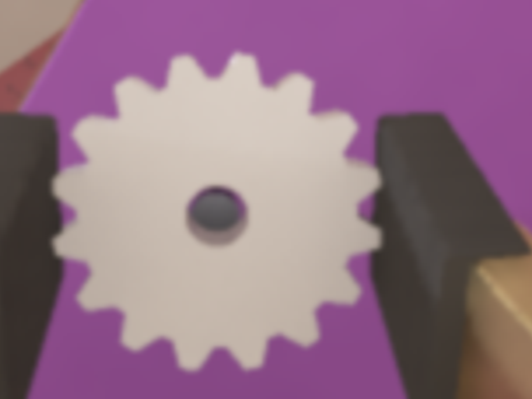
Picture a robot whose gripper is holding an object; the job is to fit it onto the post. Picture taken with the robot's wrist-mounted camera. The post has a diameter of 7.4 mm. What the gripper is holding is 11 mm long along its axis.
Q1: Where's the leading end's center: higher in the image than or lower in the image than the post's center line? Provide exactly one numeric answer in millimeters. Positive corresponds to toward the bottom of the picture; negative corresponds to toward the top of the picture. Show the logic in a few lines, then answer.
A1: Leading end at (216, 203), post at (215, 217)
Gap along the axis ≈ 9.1 mm
Pushed straight on, it lands at (216, 199)
Its miss has a component of 18.6 px toward the top of the picture
Scale that way ≈ 6.64 px/mm
Offset = 18.6 / 6.64 = 2.8 mm
So: -2.8

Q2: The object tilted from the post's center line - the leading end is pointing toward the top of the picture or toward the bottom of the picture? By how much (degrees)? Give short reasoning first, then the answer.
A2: Leading end at (216, 203)
10 mm back along its center line: (217, 214)
If it were straight, that would be at (216, 209)
The difference has a component of 5.4 px toward the bottom of the picture
At about 7.57 px/mm, that's 5.4 / 7.57 = 0.7 mm
Its rear end leans asin(0.7 / 10) = 4° that way, so its leading end points toward the top of the picture
So: 4° up

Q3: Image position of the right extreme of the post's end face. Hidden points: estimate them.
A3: (240, 217)

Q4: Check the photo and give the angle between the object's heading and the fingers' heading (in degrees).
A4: 16

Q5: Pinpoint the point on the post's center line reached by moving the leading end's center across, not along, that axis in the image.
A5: (215, 223)
